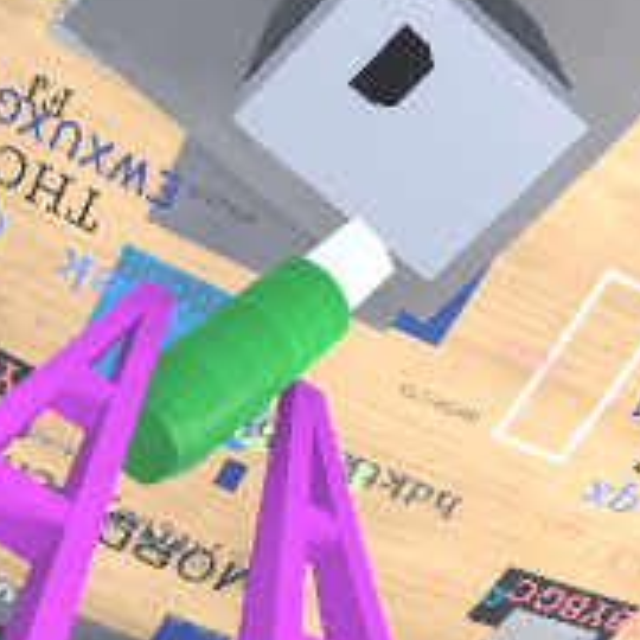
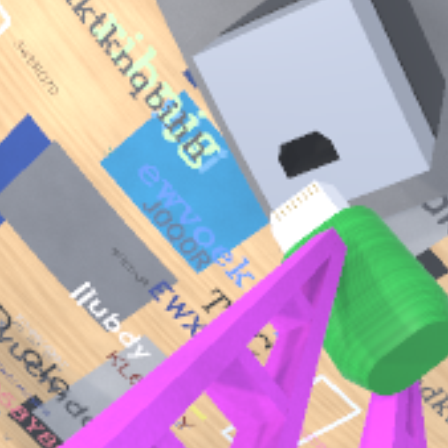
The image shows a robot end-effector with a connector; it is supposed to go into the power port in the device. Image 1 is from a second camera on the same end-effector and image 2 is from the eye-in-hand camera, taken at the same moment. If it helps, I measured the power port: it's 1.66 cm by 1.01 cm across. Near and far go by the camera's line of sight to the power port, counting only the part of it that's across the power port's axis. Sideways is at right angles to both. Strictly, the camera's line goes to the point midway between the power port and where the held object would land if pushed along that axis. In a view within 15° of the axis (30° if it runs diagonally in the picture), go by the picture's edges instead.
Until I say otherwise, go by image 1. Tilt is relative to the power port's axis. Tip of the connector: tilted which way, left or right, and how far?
33° to the right
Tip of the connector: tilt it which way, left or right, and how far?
33° to the left
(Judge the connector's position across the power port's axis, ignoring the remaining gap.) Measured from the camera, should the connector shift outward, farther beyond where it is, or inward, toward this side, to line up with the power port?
Inward
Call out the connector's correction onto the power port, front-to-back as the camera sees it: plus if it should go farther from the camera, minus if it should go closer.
-14 mm
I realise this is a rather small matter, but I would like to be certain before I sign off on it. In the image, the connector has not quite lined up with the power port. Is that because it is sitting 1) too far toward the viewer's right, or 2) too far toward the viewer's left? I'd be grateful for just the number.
2
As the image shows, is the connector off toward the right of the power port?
No
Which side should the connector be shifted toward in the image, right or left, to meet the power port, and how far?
Right, 7 mm
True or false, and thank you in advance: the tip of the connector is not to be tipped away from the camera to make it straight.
False
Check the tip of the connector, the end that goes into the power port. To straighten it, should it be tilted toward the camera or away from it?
Away from it
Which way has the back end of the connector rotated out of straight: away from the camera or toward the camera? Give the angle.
Away from the camera, 7°
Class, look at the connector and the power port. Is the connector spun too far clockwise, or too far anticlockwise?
anticlockwise
